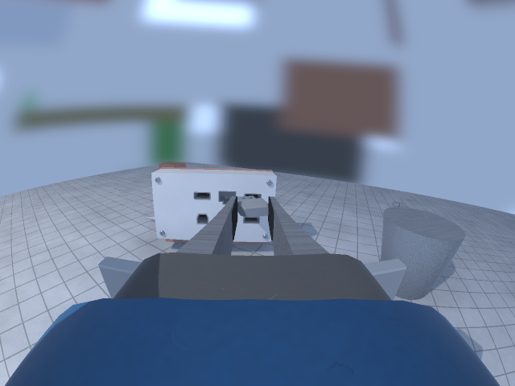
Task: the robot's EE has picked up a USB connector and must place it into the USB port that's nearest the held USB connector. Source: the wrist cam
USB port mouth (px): (252, 197)
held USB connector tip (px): (245, 199)
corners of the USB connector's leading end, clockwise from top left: (237, 196), (253, 195), (253, 201), (237, 202)
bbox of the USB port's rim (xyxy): [244, 194, 260, 200]
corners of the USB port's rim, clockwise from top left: (245, 194), (260, 194), (260, 200), (244, 200)
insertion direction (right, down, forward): [-0.10, -0.25, 0.96]
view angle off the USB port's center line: 17°
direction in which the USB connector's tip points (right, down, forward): [-0.29, -0.24, 0.93]
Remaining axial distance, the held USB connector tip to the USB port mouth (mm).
Unclear at this size: about 1 to 18 mm. A closer look would help.
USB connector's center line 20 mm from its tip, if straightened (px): (246, 207)
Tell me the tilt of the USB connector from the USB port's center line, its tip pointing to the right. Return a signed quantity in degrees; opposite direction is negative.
-11
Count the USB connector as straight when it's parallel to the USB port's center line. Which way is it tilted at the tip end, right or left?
left
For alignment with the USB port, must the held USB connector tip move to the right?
yes
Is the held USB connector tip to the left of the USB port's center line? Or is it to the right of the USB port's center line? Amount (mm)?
5.7 mm left
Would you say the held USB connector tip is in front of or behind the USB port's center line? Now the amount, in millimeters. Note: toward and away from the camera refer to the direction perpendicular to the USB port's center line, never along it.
2.3 mm in front
